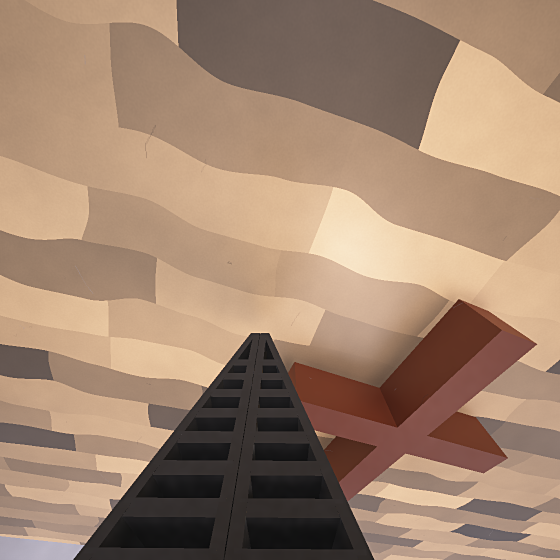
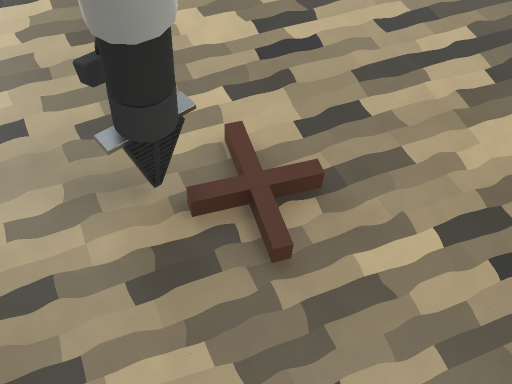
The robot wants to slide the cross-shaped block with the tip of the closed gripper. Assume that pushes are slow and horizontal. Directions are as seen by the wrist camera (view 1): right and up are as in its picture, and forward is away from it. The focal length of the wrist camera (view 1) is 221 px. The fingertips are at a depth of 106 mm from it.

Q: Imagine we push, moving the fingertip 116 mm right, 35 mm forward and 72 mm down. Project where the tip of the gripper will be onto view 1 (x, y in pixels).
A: (446, 441)

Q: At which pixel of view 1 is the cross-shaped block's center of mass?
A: (391, 419)

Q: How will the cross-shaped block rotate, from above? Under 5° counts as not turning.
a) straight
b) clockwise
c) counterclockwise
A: b

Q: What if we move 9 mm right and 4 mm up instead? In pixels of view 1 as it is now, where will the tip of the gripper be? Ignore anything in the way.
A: (279, 334)

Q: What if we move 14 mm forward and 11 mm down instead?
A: (262, 356)

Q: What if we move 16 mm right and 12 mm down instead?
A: (294, 367)
